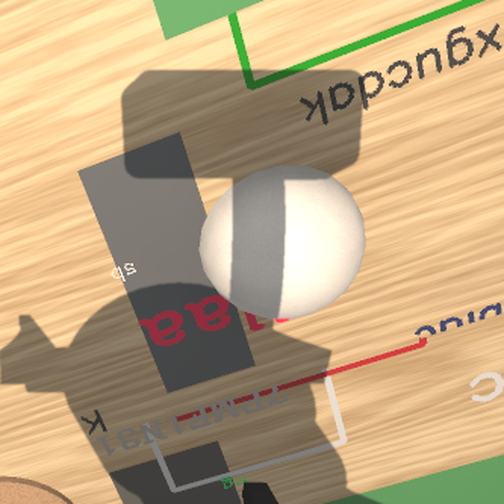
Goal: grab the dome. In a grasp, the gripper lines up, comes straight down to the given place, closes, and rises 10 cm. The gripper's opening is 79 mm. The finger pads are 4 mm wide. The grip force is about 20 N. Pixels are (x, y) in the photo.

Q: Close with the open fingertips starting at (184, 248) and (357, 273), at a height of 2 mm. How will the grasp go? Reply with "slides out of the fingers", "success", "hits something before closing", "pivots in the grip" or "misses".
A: success
